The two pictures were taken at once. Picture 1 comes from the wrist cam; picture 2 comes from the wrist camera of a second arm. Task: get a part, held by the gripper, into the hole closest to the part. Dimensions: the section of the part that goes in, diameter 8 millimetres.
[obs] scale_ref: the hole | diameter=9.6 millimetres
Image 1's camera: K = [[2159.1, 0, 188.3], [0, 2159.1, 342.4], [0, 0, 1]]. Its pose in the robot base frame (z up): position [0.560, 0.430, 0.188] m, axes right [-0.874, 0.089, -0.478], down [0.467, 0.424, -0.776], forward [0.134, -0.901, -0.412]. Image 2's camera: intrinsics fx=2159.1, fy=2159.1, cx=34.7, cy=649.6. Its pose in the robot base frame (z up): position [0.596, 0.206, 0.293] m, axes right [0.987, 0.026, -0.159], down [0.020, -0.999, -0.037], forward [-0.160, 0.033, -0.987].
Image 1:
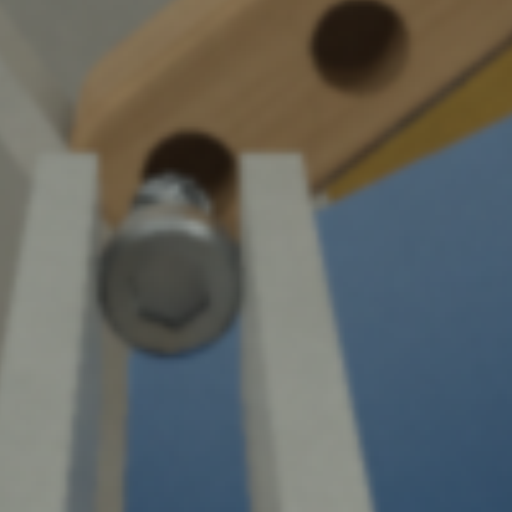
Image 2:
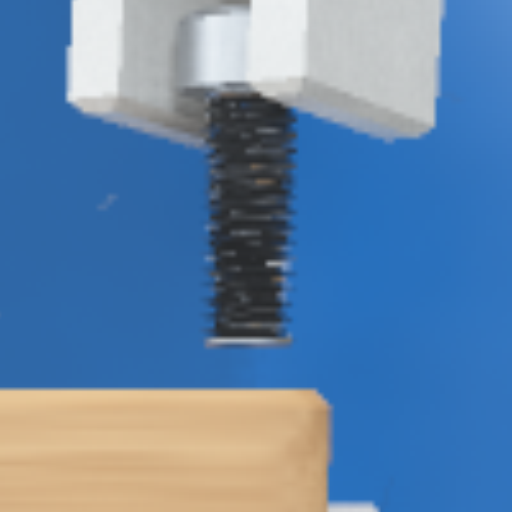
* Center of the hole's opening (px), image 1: [190, 178]
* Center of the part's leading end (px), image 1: [170, 215]
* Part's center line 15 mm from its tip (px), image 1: [170, 255]
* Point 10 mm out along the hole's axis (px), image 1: [191, 202]
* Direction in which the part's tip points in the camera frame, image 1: [-0.01, -0.29, 0.96]
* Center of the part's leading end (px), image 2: [247, 345]
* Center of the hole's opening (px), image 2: [209, 388]
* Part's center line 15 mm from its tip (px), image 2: [250, 163]
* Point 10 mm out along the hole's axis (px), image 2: [210, 267]
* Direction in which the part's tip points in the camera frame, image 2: [0.00, 0.99, 0.13]
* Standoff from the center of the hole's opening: 3.6 mm
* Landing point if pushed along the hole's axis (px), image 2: [247, 388]
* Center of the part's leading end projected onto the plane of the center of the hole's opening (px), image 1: [170, 206]
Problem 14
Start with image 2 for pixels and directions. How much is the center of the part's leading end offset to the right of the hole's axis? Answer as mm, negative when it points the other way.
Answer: 3.2
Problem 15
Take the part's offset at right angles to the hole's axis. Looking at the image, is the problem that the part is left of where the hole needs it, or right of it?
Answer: It's right of it.
